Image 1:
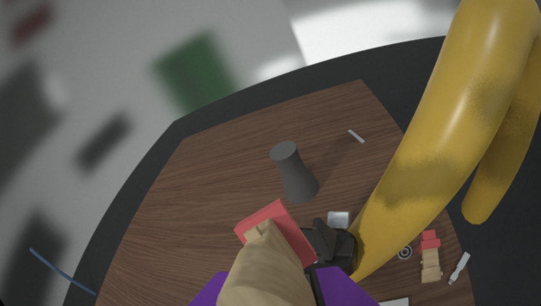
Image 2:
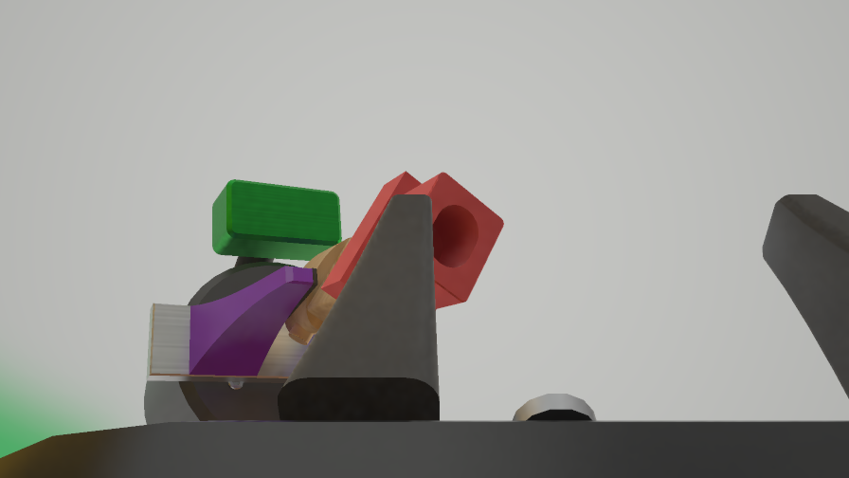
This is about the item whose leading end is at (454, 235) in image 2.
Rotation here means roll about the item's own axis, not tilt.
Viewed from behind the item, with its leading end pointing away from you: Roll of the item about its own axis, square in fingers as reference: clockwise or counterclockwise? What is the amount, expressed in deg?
counterclockwise, 30°
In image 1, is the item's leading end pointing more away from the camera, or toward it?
away
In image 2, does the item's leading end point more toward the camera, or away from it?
toward
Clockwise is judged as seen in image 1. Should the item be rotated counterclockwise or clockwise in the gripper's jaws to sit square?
clockwise
